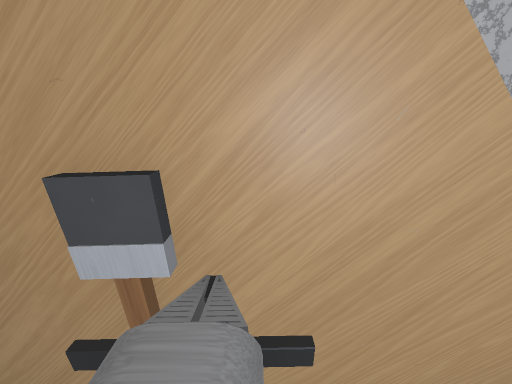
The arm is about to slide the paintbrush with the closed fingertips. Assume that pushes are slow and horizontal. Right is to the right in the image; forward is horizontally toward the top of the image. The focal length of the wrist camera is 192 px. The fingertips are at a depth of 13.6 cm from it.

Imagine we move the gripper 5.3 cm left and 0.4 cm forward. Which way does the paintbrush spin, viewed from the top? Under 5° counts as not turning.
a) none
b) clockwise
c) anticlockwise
a
